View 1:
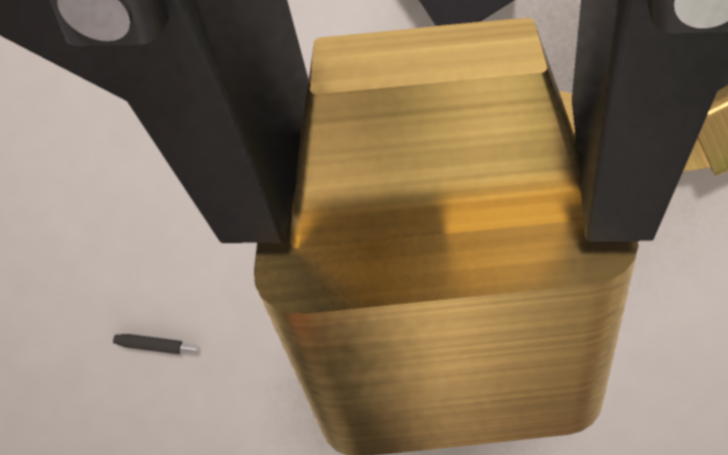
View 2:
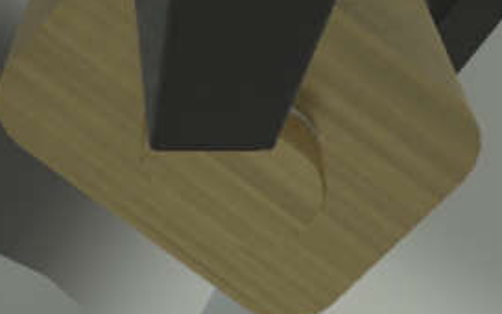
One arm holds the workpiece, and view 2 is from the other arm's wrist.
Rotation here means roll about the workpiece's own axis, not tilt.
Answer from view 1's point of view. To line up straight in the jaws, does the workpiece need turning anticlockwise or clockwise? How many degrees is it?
clockwise, 7 degrees
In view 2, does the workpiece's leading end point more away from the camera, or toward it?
toward
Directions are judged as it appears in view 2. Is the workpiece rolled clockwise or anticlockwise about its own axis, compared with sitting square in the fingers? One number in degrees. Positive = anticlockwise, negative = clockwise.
-7
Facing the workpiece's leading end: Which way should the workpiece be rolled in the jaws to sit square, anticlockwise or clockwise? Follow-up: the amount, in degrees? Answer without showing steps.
anticlockwise, 7 degrees
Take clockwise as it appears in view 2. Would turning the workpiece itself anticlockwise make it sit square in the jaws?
yes
